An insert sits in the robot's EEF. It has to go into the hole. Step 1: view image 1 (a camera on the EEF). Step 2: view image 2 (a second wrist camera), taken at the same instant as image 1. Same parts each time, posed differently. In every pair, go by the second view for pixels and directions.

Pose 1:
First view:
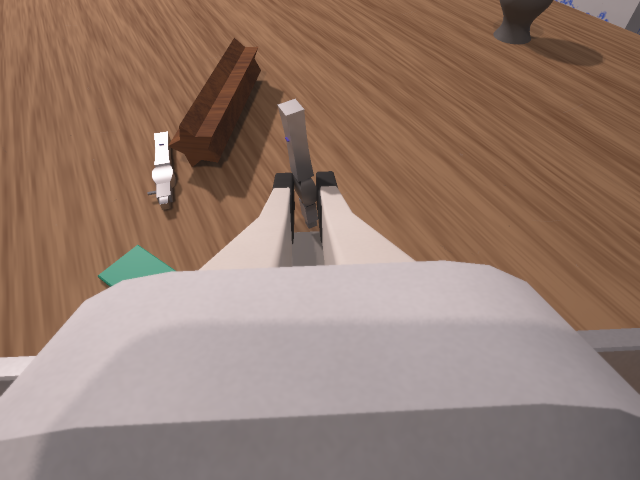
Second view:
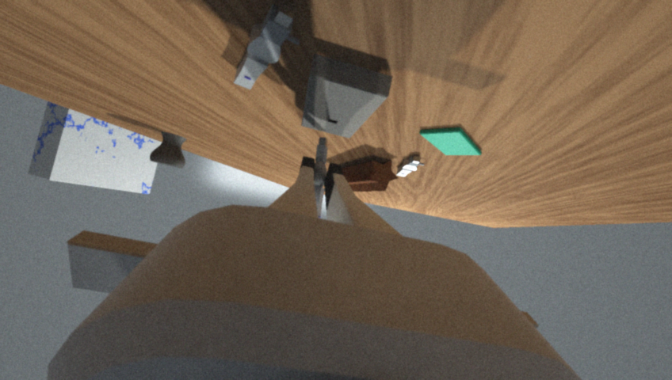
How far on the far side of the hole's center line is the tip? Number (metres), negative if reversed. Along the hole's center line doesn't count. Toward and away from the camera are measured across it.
0.026
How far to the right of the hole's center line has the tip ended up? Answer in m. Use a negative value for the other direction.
-0.004
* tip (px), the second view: [323, 138]
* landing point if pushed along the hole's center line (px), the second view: [324, 132]

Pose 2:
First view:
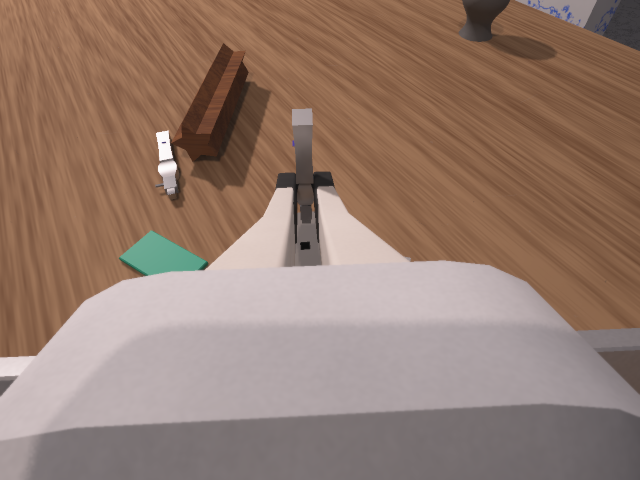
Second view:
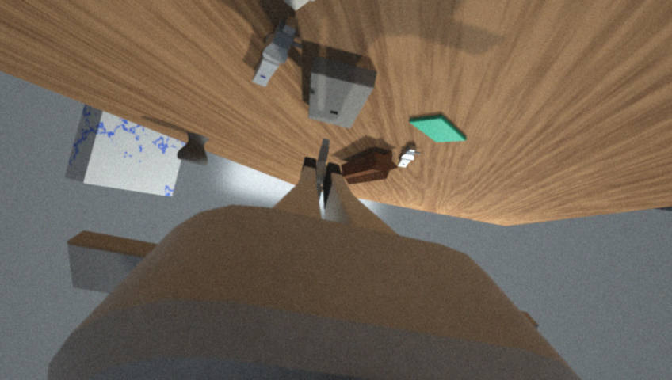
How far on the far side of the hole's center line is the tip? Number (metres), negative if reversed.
0.000
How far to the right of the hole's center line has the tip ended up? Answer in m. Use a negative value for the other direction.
-0.001
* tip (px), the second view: [326, 140]
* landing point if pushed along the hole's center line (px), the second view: [332, 112]
